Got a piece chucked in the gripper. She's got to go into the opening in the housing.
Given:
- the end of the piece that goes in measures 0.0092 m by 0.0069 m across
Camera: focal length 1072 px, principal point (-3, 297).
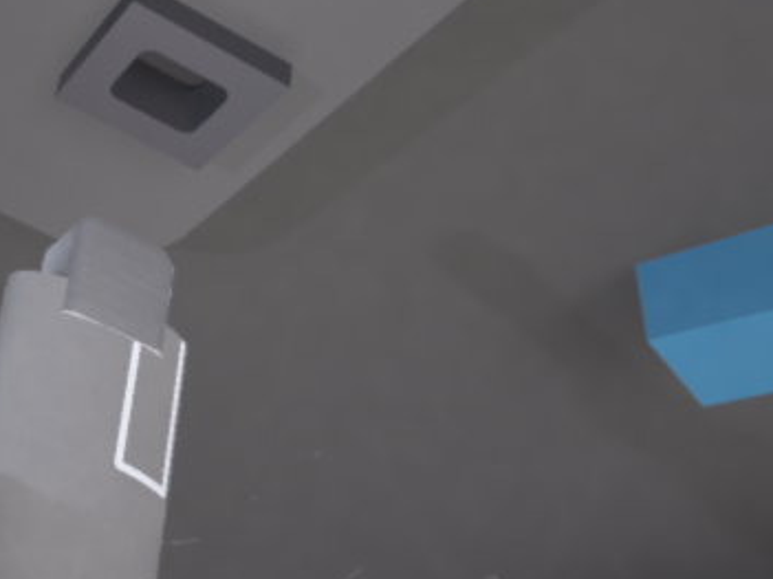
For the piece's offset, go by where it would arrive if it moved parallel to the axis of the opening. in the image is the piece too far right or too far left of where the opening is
too far left
